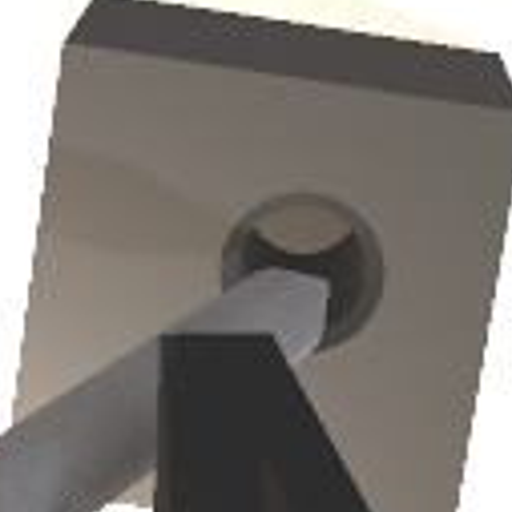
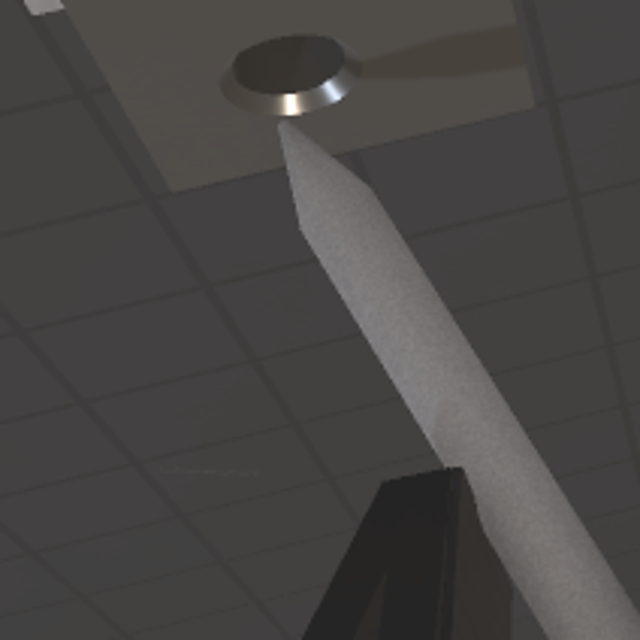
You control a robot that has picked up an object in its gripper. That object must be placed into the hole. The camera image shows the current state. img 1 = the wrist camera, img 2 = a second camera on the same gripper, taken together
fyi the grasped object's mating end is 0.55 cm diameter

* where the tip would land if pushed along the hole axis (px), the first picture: (322, 272)
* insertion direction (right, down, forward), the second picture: [-0.24, -0.90, 0.37]
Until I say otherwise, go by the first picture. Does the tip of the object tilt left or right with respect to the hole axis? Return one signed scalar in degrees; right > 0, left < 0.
17.9
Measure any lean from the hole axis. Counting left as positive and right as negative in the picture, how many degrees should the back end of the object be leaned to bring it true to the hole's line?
-17.9°
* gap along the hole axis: 3 mm
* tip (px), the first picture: (322, 285)
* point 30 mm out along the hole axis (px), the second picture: (367, 465)
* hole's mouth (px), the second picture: (291, 76)
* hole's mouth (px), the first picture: (302, 273)
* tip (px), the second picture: (283, 124)
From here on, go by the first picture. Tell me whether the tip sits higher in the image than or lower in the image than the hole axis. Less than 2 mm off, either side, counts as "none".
none
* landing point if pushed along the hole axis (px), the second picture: (275, 81)
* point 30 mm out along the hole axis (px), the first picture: (299, 401)
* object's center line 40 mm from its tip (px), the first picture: (57, 468)
